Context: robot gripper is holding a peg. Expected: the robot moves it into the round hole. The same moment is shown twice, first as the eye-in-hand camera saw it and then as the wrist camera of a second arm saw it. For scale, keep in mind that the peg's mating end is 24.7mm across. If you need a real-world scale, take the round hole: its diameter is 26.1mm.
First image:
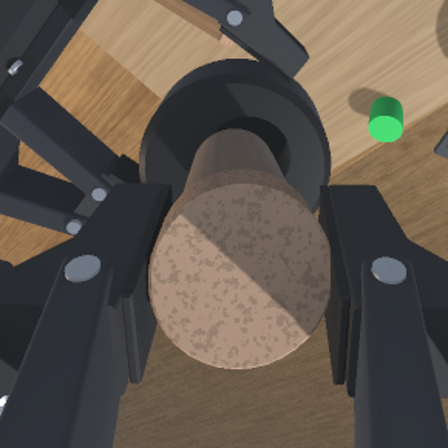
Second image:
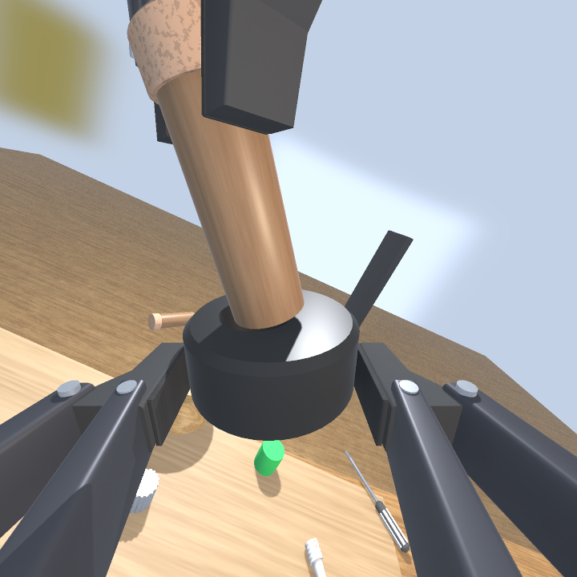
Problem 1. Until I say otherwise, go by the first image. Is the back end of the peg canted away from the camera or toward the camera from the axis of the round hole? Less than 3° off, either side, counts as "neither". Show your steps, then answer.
Tip at (233, 169)
50 mm back along its center line: (238, 224)
If it were straight, that would be at (222, 277)
The difference has a component of 50.2 px toward the camera
At about 4.46 px/mm, that's 50.2 / 4.46 = 11.3 mm
Its back end leans asin(11.3 / 50) = 13° that way, so its tip points away from the camera
Answer: toward
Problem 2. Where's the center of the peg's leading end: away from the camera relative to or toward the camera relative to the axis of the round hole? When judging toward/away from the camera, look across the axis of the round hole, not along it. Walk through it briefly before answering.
The first image: tip at (233, 169), round hole at (248, 157)
The second image: tip at (269, 307), round hole at (256, 313)
Let g be the gap along the axis, d the offset away from the first image's camera, and s the offset to the right in the first image
s ≈ -4.0 mm
In the first image it looks 3.8 mm out along the axis: 0.4 g + 0.92 d + 0.03 s = 3.8
In the second image it looks 1.7 mm out along the axis: 0.9 g + 0.19 d + 0.39 s = 1.7
Solving: g = 3.0 mm, d = 3.0 mm
Answer: away
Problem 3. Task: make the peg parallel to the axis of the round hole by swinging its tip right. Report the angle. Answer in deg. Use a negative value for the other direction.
3
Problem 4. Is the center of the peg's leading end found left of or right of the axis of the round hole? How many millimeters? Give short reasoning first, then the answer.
Tip at (233, 169), round hole at (248, 157)
Gap along the axis ≈ 3.0 mm
Pushed straight in, it lands at (234, 165)
Its miss has a component of 13.2 px left
Scale that way ≈ 3.28 px/mm
Offset = 13.2 / 3.28 = 4.0 mm
Answer: left, 4.0 mm
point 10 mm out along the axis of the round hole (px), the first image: (247, 171)
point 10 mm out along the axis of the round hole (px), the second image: (255, 286)
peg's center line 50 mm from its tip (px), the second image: (224, 147)
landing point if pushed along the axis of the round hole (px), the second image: (269, 315)
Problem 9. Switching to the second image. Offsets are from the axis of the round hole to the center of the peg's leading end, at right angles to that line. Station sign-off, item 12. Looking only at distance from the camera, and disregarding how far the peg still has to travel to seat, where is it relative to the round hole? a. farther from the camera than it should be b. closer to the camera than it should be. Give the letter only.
b
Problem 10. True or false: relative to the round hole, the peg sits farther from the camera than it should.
False
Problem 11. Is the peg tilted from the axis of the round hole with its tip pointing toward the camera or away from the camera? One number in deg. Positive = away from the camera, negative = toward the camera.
4
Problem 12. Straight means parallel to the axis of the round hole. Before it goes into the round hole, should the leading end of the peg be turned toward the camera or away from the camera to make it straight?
toward
